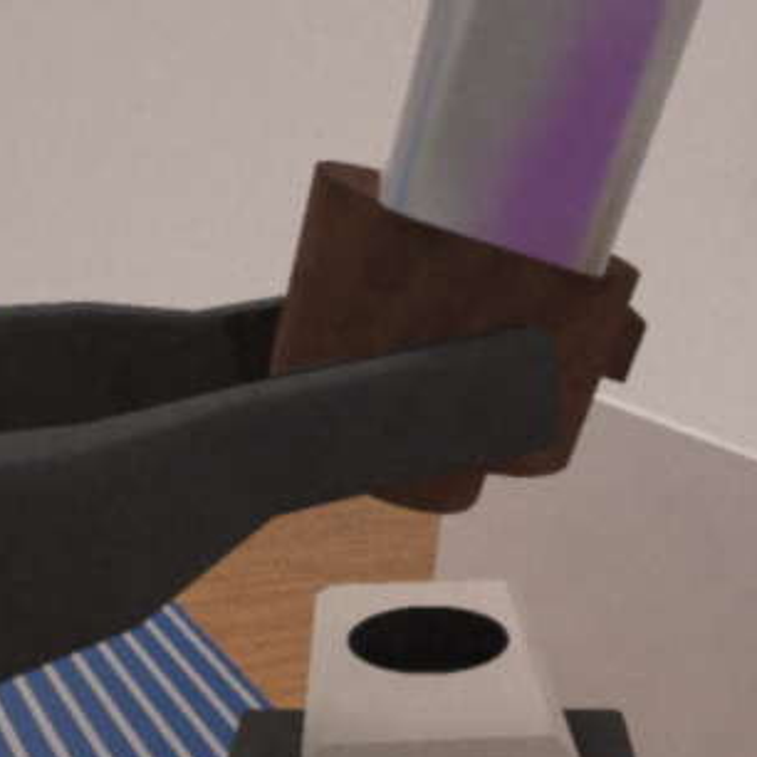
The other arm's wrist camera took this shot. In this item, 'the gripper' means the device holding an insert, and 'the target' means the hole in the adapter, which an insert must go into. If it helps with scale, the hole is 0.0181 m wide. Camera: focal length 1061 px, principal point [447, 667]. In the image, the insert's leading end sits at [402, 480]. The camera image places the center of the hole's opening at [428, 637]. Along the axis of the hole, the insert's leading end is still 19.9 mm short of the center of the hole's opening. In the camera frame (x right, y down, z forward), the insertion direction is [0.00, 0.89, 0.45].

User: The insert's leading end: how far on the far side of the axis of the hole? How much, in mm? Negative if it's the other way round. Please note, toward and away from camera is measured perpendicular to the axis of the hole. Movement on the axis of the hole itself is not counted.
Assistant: -5

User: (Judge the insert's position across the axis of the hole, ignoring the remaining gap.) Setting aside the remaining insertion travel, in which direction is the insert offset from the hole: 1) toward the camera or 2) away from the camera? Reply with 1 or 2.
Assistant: 1

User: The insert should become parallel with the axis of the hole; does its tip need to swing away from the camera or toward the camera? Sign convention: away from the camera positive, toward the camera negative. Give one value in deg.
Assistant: -3

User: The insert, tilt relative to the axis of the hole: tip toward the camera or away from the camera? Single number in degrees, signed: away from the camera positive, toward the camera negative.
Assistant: 3

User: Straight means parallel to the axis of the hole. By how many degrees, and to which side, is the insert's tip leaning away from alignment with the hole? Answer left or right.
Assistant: 17 degrees, left

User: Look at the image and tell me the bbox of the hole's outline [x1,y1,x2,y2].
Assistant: [349, 606, 507, 673]

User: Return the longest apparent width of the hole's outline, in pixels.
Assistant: 158 px

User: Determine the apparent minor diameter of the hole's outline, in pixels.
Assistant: 67 px

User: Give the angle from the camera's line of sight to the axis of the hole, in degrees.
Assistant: 65°

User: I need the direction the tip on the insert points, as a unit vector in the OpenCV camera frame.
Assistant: [-0.30, 0.83, 0.47]

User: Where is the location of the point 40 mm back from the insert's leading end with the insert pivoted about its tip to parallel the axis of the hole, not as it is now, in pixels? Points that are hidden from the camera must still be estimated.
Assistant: [391, 21]

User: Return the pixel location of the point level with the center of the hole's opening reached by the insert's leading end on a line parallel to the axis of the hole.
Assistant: [406, 656]
